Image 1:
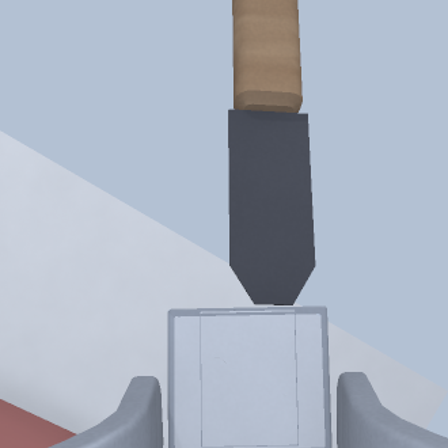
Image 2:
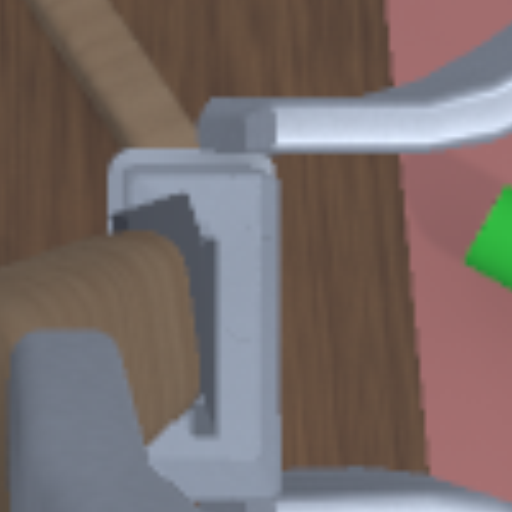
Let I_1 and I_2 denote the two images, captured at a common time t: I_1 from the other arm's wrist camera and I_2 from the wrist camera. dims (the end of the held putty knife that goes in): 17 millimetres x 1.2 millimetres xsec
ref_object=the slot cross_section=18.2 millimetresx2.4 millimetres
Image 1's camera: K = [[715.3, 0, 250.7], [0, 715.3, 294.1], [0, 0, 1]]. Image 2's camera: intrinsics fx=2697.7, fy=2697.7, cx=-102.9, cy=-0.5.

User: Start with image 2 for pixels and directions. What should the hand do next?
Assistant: Swing the held putty knife's back end 10° right, pivoting on its tip. Twist it 8° clockwise, as seen from its back end. Shift the held putty knife 5 mm down in the image. Then push it straight in.
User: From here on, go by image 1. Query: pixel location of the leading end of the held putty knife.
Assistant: (273, 304)
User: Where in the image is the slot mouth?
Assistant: (247, 311)
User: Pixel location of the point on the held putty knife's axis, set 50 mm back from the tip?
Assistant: (267, 82)
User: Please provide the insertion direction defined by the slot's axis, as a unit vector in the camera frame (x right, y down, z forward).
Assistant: [0.02, 0.99, -0.14]
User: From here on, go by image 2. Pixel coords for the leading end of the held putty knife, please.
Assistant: (205, 282)
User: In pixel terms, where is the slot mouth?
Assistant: (204, 338)
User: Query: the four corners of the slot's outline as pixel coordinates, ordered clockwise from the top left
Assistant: (190, 237), (217, 237), (217, 439), (190, 438)
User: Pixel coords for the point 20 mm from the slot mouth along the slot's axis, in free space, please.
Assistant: (214, 362)
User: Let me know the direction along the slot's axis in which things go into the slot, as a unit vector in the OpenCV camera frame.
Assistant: [0.07, 0.02, 1.00]
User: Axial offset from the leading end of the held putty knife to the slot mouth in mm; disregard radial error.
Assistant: 1 mm
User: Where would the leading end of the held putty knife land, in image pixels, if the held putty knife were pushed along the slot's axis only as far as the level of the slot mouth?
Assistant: (205, 281)
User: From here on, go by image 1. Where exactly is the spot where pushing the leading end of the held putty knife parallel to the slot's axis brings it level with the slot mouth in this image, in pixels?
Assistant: (274, 311)
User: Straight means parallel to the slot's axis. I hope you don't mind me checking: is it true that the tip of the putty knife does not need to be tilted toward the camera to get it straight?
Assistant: Yes
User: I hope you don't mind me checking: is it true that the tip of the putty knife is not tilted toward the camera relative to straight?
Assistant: No
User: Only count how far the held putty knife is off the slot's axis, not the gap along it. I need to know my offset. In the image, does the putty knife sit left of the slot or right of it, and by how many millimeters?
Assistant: Right of it, 5 mm
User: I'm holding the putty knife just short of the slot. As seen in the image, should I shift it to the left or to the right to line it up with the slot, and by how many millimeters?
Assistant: To the left, 5 mm
